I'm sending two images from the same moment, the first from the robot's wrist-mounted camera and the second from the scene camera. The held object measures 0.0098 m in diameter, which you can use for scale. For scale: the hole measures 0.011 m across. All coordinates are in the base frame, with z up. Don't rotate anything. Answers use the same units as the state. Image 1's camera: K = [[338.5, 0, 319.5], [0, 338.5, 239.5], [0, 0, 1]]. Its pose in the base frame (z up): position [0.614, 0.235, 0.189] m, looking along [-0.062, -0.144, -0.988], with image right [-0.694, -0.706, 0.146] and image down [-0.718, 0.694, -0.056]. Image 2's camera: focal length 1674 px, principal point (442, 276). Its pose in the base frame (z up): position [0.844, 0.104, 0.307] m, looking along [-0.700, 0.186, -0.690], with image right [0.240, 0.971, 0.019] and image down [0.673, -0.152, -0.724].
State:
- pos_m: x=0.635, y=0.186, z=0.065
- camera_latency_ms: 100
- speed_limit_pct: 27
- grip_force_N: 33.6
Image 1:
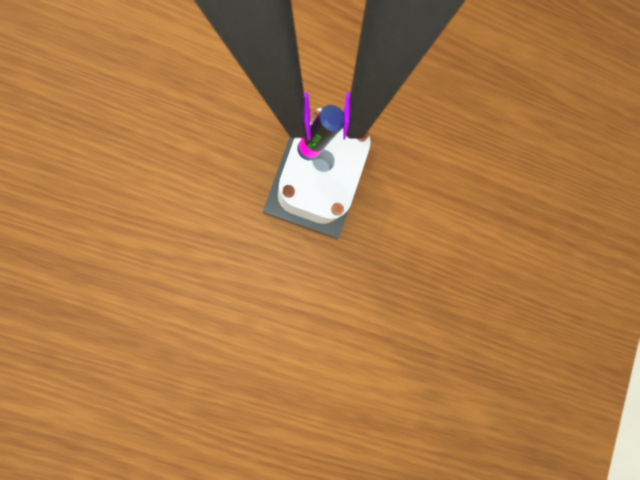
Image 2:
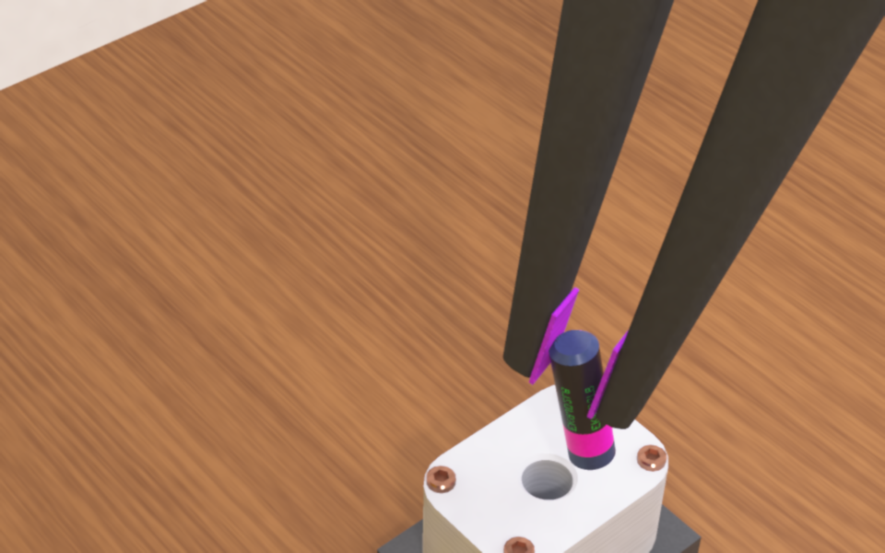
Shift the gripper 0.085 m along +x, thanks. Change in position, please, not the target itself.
x=0.085, y=0.000, z=0.000
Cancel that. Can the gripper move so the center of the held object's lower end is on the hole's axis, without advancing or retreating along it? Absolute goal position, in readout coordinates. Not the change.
x=0.628, y=0.179, z=0.065
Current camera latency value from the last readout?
100 ms
